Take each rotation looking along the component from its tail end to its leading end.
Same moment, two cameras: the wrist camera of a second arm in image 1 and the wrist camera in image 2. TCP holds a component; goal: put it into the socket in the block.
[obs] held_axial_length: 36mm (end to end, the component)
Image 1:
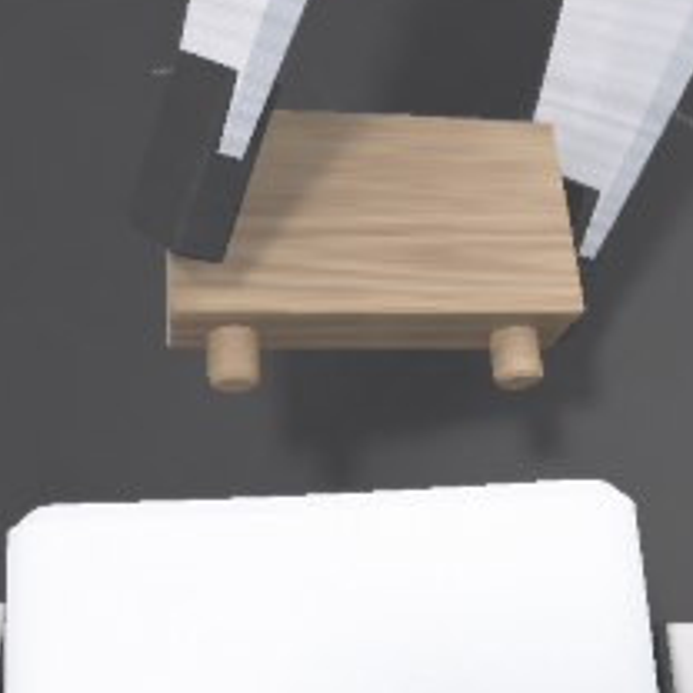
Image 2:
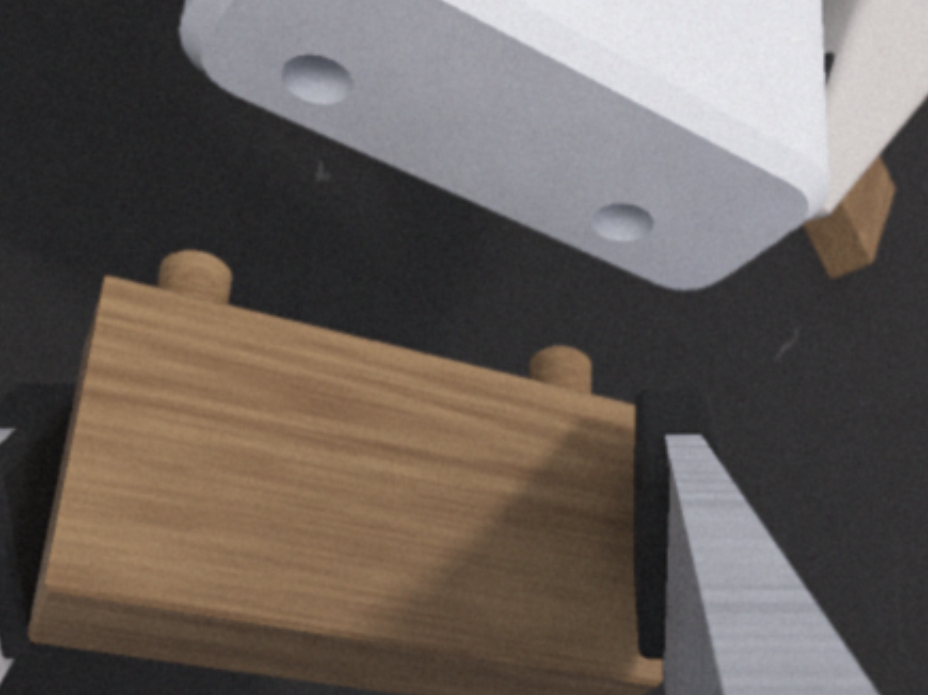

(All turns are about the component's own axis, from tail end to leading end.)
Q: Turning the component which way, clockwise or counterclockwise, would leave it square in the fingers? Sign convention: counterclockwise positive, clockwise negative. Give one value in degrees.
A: 25
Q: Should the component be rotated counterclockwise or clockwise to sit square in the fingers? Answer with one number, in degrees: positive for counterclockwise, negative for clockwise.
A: 25
